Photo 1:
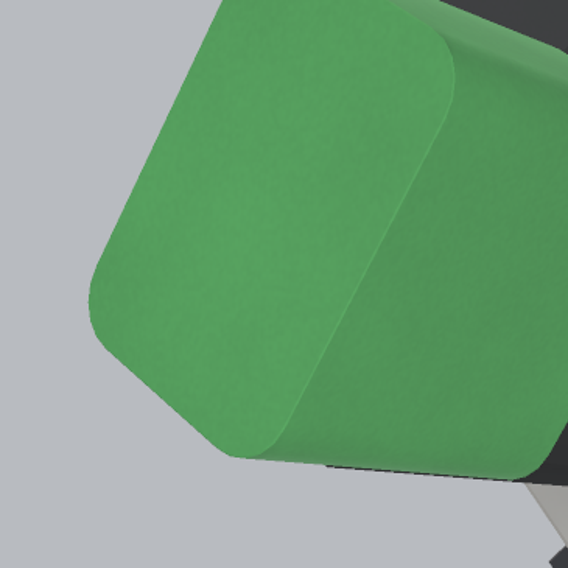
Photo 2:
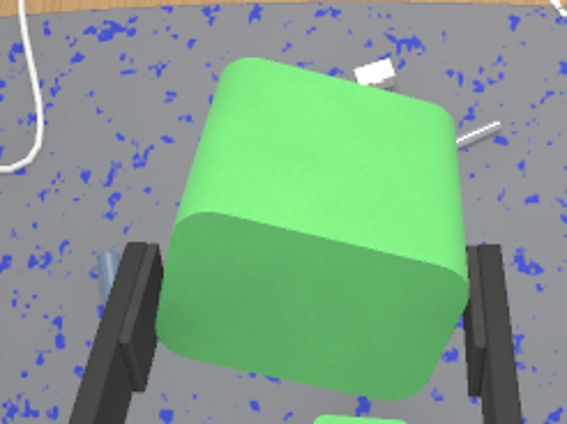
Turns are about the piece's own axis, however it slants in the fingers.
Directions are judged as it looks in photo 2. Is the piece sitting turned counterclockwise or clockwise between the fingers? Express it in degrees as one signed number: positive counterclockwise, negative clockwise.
-17

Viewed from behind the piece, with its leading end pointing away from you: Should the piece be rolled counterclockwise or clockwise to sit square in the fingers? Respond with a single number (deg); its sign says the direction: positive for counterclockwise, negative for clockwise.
+17

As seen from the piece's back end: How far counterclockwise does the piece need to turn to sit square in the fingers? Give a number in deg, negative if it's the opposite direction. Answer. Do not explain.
+17

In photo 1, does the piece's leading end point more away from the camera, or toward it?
Toward

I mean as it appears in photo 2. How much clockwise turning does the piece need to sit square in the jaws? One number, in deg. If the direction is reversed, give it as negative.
-17
